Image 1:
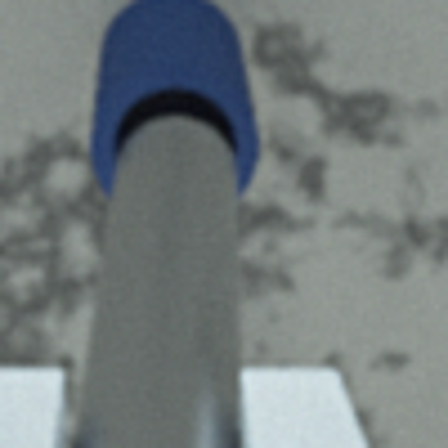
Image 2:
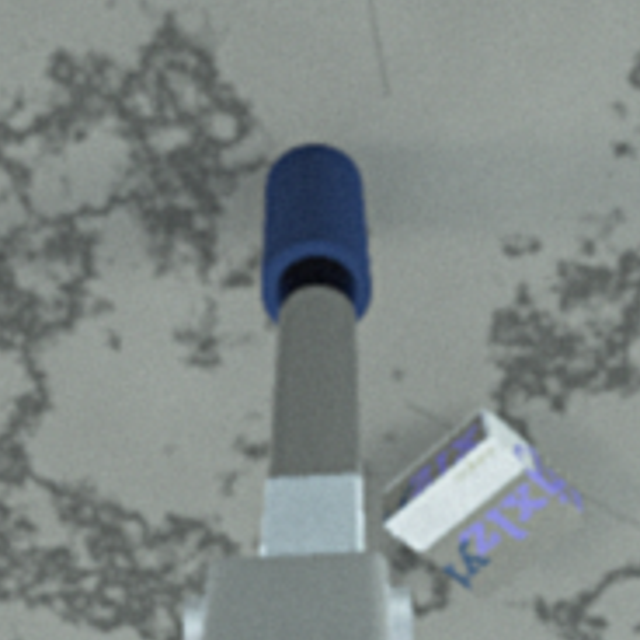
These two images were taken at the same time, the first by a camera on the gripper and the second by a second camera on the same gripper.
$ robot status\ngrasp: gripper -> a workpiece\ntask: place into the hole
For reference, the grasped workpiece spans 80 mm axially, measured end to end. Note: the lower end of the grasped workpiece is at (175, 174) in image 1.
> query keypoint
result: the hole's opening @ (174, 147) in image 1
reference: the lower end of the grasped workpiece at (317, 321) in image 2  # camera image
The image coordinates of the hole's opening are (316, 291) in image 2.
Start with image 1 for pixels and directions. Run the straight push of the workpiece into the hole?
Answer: Yes. It's lined up and straight, so slide it straight in.
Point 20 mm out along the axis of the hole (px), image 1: (177, 216)
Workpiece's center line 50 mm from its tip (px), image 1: (159, 424)
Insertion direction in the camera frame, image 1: [0.00, -0.45, 0.89]
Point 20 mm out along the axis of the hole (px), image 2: (318, 367)
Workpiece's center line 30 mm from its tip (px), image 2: (315, 444)
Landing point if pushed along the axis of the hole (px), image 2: (316, 291)
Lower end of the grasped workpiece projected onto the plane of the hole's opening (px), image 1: (174, 147)
